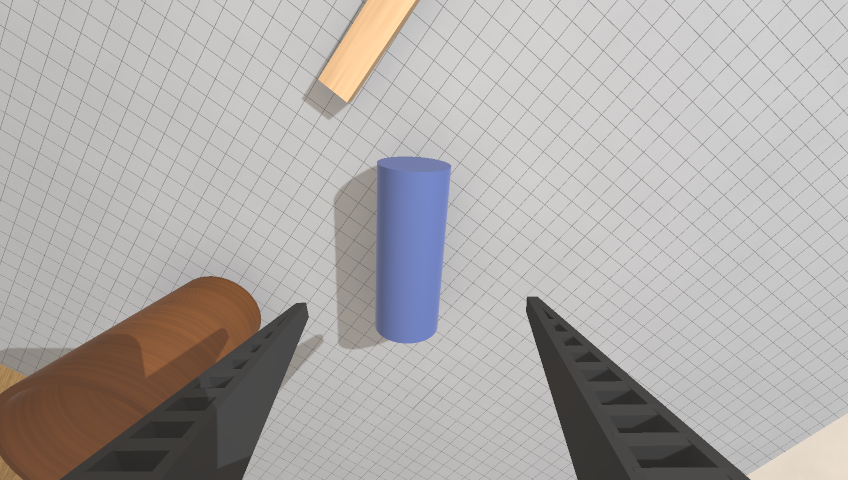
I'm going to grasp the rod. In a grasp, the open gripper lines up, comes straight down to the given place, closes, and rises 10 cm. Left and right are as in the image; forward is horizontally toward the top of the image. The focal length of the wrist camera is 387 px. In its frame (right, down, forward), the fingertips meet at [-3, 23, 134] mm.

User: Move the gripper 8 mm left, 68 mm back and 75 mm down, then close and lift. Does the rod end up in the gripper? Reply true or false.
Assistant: false

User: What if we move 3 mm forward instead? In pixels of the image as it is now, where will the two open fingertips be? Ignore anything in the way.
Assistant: [306, 302] and [527, 296]

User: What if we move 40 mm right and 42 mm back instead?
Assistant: [420, 403] and [620, 400]

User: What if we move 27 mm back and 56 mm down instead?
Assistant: [347, 295] and [496, 291]

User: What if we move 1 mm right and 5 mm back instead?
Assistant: [311, 322] and [527, 317]

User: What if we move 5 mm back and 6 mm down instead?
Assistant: [314, 312] and [521, 306]

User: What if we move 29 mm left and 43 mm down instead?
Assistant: [272, 257] and [439, 251]

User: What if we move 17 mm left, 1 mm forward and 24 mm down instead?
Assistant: [284, 274] and [471, 268]

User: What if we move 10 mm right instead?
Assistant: [334, 310] and [554, 304]
